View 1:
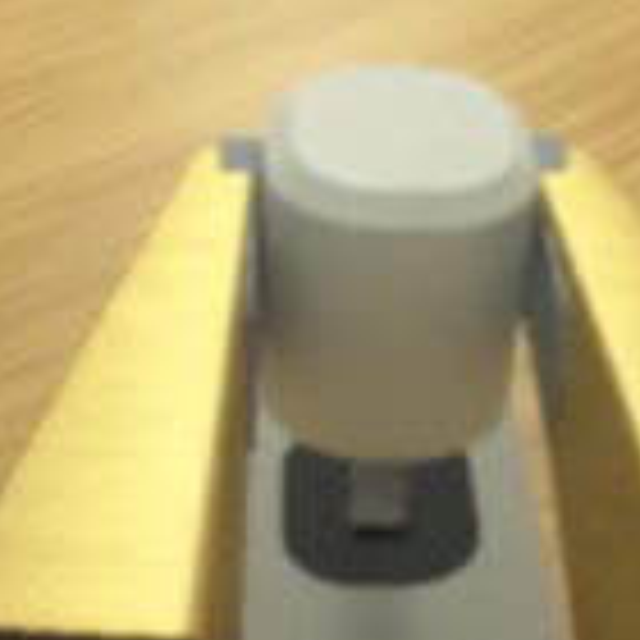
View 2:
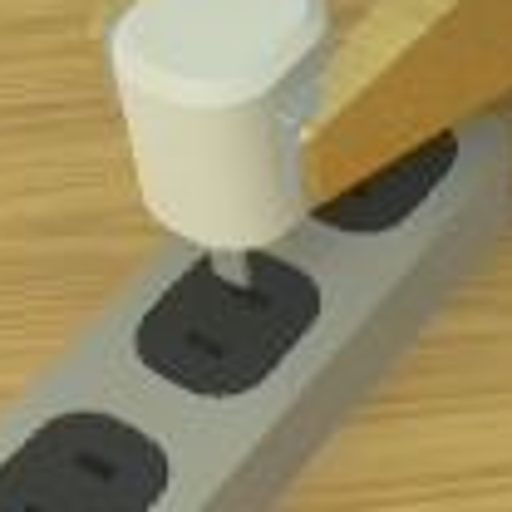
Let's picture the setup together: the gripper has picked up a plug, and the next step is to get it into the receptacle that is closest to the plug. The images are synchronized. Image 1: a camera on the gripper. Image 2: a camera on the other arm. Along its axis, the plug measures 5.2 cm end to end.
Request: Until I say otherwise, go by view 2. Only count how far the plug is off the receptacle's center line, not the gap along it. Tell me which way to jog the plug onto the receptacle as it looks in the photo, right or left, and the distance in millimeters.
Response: Left, 6.0 millimeters
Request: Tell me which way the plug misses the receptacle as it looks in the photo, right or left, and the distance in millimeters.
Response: Right, 6.0 millimeters
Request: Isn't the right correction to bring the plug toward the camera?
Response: Yes
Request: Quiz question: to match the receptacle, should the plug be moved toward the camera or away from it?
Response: Toward it
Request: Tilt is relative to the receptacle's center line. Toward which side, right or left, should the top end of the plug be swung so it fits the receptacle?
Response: right
